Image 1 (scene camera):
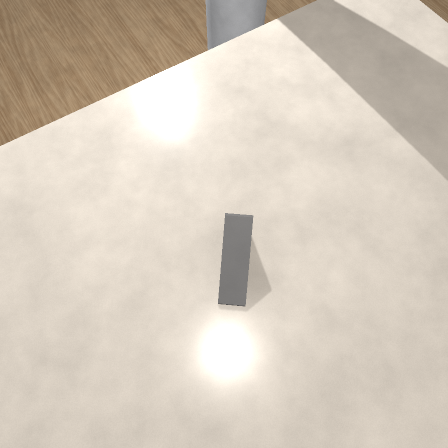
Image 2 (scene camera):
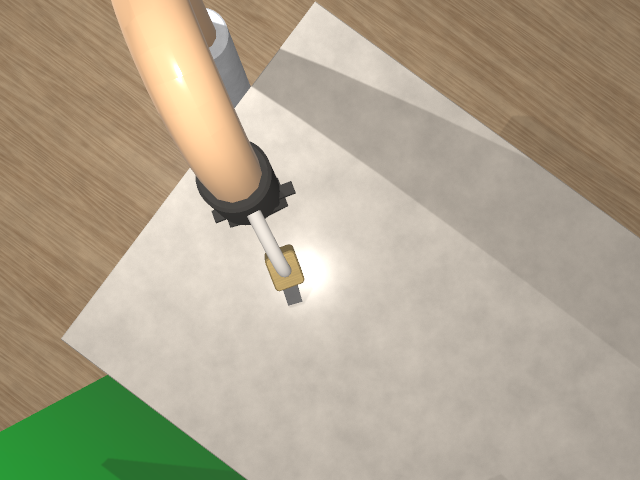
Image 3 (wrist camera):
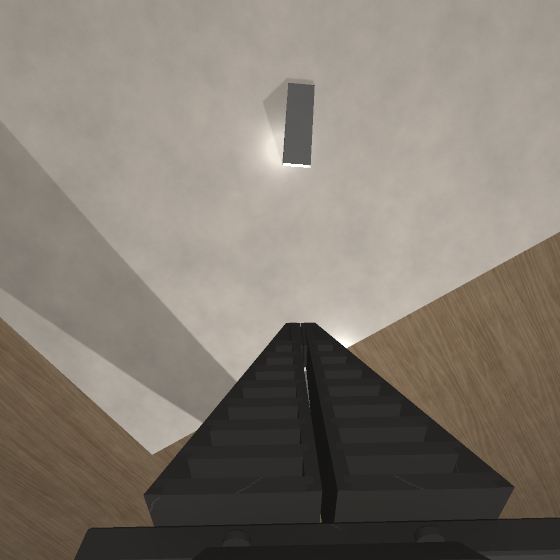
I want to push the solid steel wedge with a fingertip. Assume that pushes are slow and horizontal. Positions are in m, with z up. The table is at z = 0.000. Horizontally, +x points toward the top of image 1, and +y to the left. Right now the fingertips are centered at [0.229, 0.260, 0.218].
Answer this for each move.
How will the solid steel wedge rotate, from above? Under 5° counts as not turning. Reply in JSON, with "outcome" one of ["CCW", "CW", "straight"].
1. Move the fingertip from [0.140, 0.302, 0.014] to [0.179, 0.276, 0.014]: {"outcome": "CW"}
